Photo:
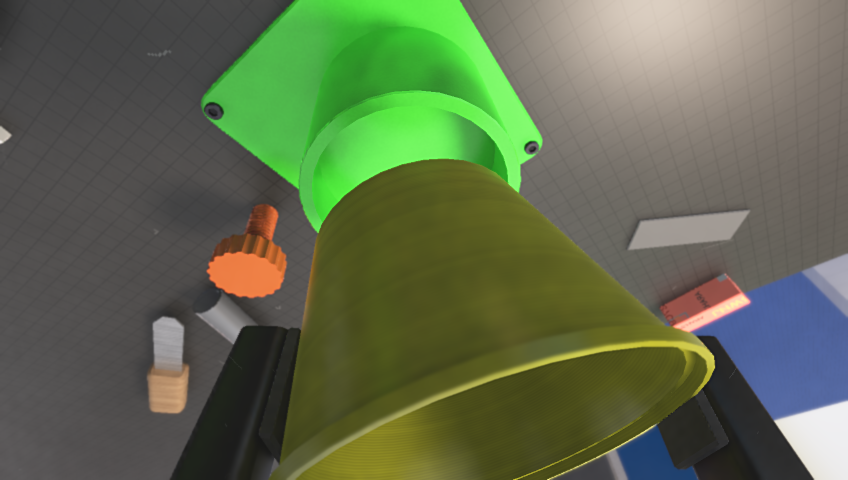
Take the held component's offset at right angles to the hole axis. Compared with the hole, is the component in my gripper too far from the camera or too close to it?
It's too close to the camera.
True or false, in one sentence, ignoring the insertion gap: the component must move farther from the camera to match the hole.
True, it must move farther from the camera.
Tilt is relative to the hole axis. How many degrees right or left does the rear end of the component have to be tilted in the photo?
10° left.
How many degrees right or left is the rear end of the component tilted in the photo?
10° right.
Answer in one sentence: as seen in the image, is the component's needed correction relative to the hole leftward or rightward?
Its needed correction is leftward.
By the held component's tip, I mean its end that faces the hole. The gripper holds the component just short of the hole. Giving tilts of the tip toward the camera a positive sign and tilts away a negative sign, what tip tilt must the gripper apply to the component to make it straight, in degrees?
-2°
